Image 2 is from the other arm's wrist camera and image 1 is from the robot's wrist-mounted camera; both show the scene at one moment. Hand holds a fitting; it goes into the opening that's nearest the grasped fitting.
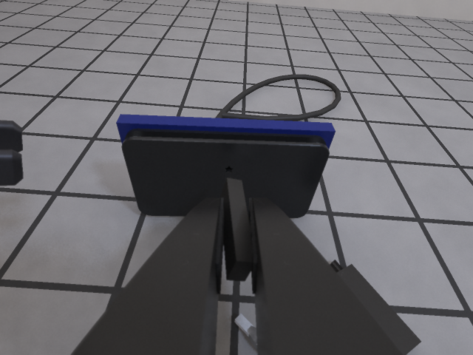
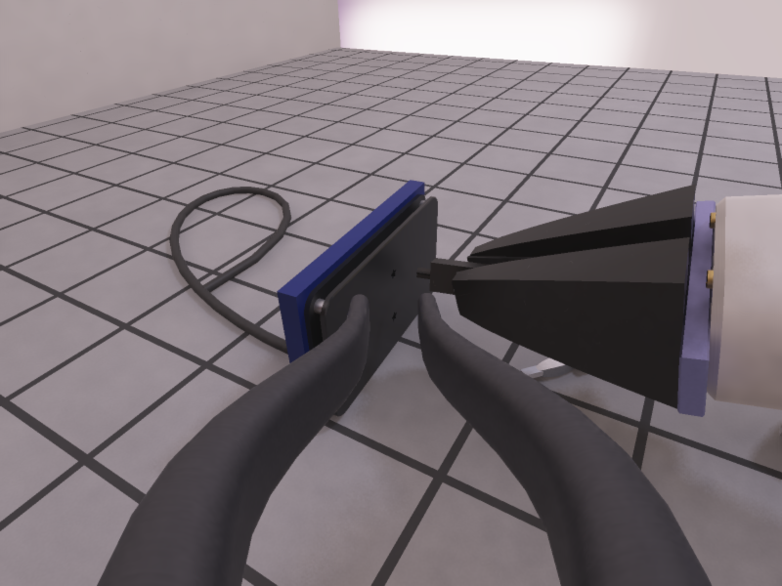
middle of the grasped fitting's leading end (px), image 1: (229, 179)
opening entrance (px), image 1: (228, 169)
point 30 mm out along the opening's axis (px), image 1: (229, 217)
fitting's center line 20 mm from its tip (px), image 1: (233, 211)
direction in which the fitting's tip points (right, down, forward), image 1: [-0.10, -0.65, 0.76]
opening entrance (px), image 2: (393, 274)
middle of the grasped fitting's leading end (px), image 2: (417, 272)
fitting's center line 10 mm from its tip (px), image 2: (441, 275)
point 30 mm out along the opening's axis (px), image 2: (462, 291)
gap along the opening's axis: 10.9 mm
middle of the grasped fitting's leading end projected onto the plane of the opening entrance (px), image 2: (393, 266)
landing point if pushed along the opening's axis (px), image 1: (229, 164)
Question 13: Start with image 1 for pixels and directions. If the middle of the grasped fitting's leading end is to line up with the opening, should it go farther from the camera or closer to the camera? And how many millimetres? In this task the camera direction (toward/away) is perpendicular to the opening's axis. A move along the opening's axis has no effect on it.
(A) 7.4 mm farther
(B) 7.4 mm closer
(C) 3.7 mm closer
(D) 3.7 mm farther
D
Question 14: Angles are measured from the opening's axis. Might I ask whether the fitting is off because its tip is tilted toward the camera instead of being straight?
No
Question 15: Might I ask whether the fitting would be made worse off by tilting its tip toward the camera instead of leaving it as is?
No
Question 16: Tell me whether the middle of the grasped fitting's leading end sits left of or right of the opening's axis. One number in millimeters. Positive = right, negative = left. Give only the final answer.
+0.2
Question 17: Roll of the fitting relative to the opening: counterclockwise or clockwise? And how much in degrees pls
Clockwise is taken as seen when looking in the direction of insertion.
Can't tell exactly from this view: somewhere between 33° clockwise and 4° clockwise. A closer look or another angle would help.
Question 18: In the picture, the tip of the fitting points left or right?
left
